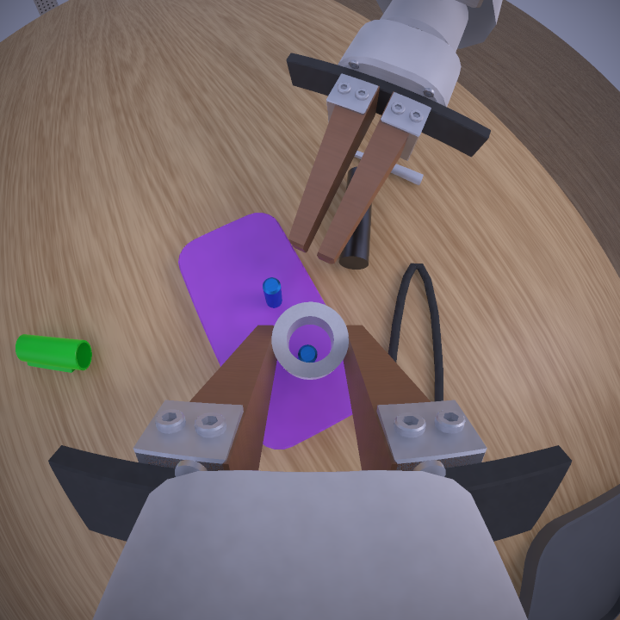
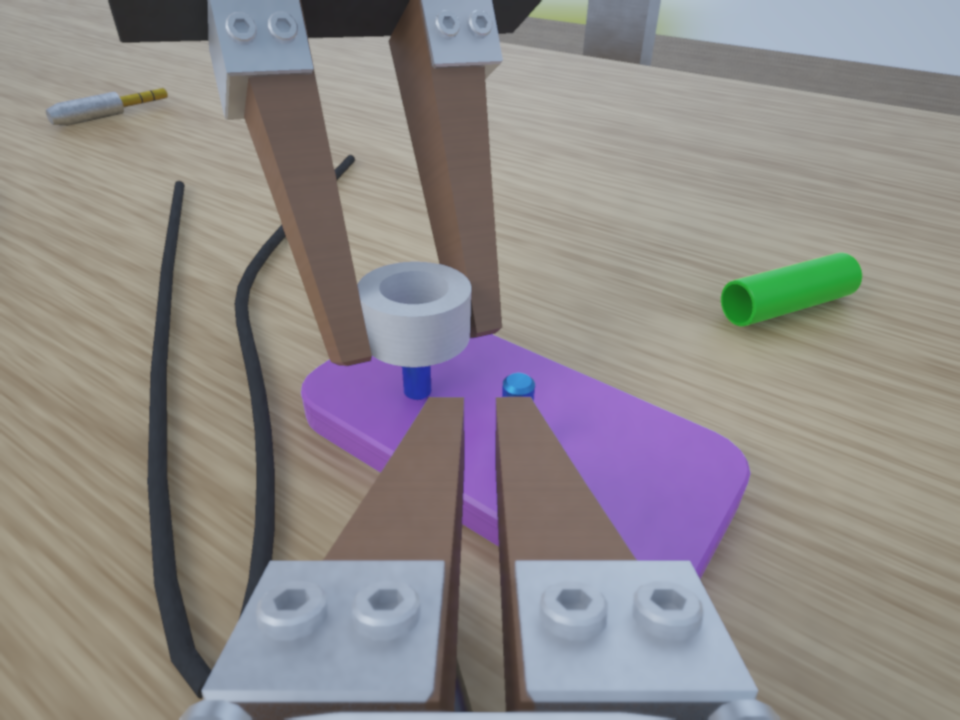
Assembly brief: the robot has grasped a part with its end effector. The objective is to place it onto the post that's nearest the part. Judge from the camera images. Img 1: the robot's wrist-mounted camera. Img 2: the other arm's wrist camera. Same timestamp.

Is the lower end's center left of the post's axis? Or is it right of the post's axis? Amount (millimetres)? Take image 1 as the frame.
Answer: Right, 0.7 mm
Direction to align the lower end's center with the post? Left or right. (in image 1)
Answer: Left
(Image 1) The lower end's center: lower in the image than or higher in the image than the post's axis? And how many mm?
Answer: Higher, 3.1 mm
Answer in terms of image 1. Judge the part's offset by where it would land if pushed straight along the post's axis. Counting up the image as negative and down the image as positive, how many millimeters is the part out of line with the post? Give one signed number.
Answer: -3.1 mm
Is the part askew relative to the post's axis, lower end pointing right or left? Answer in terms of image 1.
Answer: Right
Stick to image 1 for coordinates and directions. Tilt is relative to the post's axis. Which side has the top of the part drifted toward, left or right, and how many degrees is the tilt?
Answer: Left, 2°
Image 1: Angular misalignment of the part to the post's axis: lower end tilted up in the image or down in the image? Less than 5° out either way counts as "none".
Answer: none
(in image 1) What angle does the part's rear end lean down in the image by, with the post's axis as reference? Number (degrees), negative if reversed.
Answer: 2
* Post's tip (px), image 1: [307, 353]
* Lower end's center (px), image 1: [309, 345]
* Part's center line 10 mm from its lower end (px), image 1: [310, 340]
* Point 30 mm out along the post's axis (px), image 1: [312, 336]
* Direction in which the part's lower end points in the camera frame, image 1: [-0.01, 0.27, 0.96]
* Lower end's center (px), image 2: [415, 336]
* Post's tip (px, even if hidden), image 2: [414, 331]
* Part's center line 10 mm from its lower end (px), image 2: [414, 299]
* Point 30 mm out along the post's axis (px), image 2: [407, 217]
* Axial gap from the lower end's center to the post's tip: 0.8 mm
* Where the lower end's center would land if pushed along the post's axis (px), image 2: [415, 338]
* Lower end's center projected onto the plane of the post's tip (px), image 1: [309, 345]
